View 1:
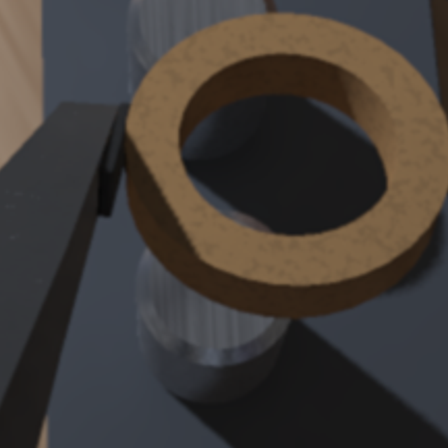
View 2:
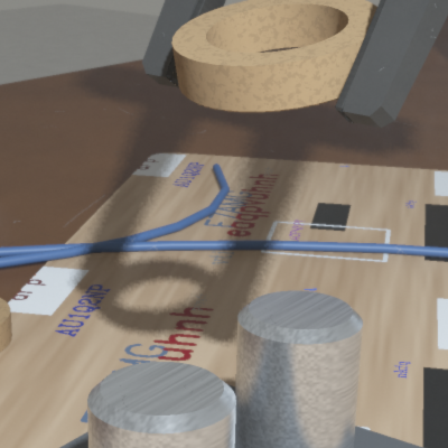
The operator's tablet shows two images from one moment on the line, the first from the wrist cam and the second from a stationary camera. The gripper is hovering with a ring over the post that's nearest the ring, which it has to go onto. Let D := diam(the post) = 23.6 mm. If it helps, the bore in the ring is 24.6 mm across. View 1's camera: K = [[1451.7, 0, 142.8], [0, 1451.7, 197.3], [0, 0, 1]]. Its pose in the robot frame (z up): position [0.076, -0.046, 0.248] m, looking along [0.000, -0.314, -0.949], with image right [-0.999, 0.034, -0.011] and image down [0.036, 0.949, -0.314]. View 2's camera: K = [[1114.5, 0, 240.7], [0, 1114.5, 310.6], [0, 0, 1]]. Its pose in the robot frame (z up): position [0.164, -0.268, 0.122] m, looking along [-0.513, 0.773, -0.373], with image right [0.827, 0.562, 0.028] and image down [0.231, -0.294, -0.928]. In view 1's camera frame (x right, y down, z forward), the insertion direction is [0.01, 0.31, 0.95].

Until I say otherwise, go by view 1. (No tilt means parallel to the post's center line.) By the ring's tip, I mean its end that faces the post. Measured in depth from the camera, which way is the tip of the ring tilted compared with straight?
Toward the camera
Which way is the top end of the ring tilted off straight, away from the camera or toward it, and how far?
Away from the camera, 13 degrees
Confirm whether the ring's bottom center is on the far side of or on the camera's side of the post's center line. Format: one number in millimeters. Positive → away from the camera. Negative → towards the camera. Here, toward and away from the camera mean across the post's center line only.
+1.9
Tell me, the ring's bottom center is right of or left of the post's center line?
Right
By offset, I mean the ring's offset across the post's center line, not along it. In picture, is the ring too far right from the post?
Yes
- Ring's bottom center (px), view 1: [281, 179]
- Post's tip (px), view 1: [216, 282]
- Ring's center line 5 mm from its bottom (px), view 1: [285, 156]
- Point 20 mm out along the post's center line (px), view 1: [222, 243]
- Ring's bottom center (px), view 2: [281, 71]
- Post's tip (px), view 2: [300, 309]
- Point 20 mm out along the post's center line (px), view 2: [305, 206]
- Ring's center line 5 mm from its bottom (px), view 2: [278, 44]
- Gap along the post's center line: 43.6 mm
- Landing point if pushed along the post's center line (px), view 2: [272, 302]
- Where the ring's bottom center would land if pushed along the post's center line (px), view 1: [257, 277]
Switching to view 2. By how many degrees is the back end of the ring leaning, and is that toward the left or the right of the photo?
8°, toward the left.
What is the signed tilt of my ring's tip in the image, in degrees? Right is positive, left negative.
8°
